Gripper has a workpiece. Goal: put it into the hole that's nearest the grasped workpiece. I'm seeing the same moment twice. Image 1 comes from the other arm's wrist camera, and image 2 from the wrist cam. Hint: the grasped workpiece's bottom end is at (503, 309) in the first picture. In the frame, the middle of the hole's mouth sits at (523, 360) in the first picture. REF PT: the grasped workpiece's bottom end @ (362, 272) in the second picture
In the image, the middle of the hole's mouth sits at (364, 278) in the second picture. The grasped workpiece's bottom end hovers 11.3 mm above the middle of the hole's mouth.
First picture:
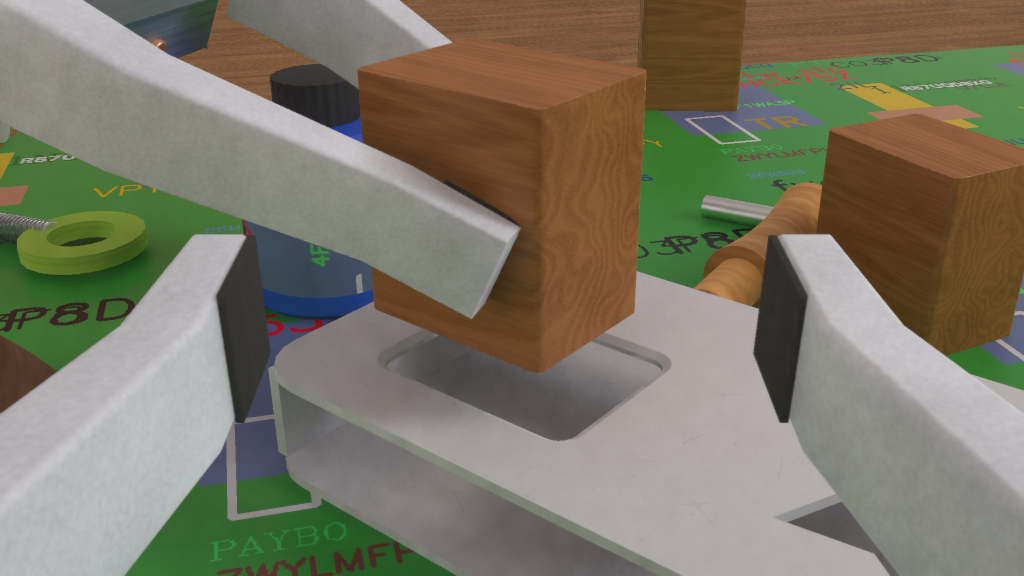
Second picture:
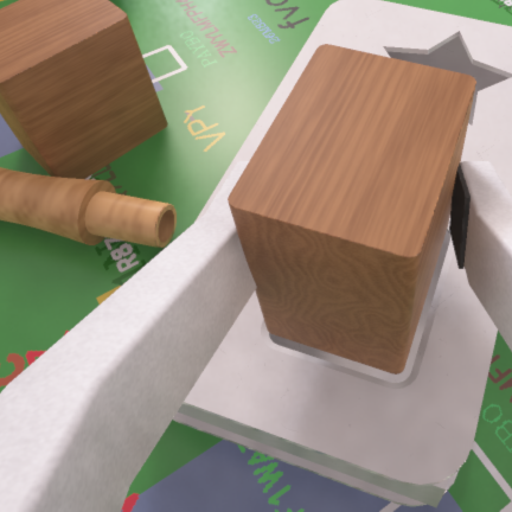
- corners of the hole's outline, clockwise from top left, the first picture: (377, 359), (492, 297), (670, 360), (563, 440)
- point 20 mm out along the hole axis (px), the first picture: (523, 276)
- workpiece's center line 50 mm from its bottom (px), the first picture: (501, 77)
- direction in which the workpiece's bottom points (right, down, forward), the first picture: [0.01, 0.90, 0.44]
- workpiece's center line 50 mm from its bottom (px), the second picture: (362, 140)
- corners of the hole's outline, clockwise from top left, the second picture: (330, 192), (454, 225), (406, 386), (262, 338)
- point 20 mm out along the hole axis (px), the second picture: (364, 238)
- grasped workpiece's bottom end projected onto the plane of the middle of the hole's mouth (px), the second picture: (362, 293)
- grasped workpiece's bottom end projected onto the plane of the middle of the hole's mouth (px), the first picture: (504, 355)
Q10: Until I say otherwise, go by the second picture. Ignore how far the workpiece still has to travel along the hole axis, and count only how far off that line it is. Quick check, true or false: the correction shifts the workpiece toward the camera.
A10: False
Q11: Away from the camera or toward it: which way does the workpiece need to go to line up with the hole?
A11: away
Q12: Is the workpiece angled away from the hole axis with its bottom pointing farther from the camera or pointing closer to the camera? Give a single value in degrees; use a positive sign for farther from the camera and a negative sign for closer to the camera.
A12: -0.1
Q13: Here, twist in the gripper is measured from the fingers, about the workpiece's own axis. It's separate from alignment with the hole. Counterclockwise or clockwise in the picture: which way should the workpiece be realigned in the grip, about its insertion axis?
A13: counterclockwise
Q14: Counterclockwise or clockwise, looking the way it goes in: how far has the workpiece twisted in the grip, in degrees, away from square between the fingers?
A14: clockwise, 18.7 degrees
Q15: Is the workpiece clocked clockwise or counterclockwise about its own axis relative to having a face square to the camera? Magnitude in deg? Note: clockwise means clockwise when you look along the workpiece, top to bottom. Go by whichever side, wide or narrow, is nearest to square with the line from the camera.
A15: clockwise, 19.0 degrees
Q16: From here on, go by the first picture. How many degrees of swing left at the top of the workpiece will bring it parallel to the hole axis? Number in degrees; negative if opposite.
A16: 0.1
